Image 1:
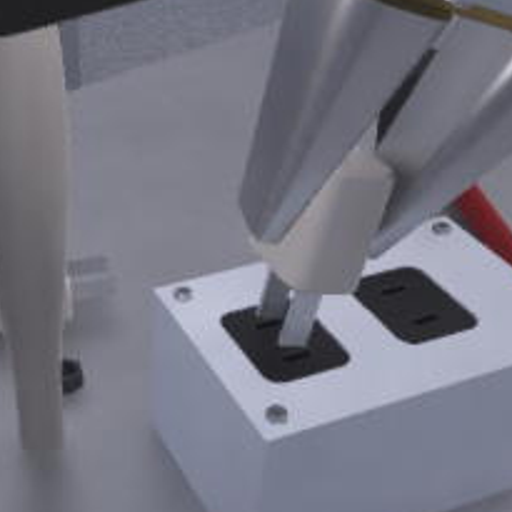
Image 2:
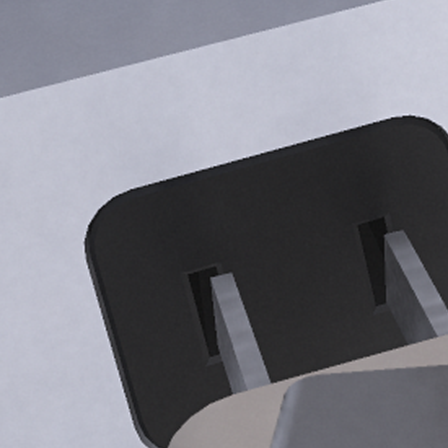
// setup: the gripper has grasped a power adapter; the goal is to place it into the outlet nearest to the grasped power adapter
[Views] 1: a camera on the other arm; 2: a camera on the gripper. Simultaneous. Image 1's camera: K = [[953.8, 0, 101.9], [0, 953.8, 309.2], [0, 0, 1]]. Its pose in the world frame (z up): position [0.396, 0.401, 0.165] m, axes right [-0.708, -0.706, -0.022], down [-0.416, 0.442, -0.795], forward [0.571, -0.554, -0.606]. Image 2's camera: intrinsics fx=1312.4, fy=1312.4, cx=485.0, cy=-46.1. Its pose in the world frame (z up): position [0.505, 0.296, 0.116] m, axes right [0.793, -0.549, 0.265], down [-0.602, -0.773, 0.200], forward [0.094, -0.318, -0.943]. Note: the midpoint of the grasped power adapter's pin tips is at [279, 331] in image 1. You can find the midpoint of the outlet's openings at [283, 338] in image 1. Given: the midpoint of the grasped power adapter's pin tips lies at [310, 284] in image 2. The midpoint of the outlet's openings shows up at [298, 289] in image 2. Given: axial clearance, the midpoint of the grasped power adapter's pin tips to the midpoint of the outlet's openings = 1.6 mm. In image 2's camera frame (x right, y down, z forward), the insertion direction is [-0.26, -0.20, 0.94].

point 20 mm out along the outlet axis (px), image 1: [292, 266]
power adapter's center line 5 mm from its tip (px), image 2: [329, 329]
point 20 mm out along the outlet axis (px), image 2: [342, 437]
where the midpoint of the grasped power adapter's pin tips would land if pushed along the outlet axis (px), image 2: [307, 275]
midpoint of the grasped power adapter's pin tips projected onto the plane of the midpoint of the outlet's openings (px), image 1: [278, 336]
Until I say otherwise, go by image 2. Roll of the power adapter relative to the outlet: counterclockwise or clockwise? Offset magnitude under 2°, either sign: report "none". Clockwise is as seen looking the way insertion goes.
clockwise
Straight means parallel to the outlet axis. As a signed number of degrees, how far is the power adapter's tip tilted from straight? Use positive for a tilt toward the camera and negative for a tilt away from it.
+15.1°
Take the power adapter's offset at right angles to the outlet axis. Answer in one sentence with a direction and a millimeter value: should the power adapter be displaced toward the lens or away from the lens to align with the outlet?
It should be displaced 0.8 mm away from the lens.
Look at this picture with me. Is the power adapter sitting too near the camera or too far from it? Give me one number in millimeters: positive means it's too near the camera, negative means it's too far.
+0.8 mm
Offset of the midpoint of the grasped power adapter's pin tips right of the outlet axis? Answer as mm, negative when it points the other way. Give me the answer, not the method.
0.9
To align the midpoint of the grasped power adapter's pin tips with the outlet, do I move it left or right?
left
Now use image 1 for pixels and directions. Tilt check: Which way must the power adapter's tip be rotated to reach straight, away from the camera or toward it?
The tip must be rotated 12.3° away from the camera.
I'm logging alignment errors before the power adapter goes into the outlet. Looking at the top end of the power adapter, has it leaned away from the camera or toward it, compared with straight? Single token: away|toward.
away
